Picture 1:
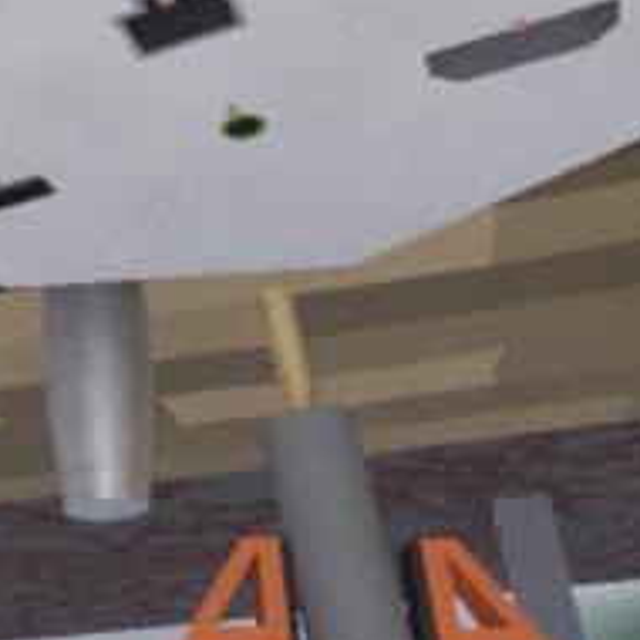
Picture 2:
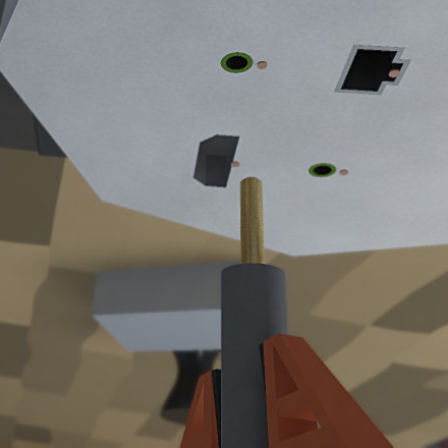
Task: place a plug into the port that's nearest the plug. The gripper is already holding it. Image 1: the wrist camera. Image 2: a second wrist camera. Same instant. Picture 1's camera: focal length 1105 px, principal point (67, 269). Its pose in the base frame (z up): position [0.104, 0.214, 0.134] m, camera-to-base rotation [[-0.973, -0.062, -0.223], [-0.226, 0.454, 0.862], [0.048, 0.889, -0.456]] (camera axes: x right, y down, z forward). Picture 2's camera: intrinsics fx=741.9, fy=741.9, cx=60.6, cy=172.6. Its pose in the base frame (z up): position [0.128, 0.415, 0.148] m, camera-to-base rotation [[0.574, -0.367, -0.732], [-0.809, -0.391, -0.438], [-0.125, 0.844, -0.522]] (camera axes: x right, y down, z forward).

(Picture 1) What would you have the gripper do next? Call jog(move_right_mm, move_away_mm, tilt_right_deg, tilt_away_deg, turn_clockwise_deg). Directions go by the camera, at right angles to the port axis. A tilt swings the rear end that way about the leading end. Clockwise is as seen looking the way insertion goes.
jog(-0.7, 3.0, -5, 3, 0)
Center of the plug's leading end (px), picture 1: (272, 290)
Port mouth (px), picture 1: (243, 127)
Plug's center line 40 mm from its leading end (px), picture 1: (352, 616)
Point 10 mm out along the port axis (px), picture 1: (252, 189)
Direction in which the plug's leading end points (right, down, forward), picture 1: [-0.12, -0.85, 0.51]
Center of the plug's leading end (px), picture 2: (250, 180)
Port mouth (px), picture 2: (236, 62)
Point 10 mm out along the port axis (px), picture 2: (236, 102)
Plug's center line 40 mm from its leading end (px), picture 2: (255, 406)
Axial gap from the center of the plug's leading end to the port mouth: 26.5 mm
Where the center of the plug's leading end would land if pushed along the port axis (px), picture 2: (249, 68)
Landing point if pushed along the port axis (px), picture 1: (246, 114)
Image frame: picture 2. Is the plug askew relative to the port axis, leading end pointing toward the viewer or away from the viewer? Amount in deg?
Toward, 5°
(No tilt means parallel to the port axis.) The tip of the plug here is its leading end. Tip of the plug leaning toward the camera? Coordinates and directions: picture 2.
Yes
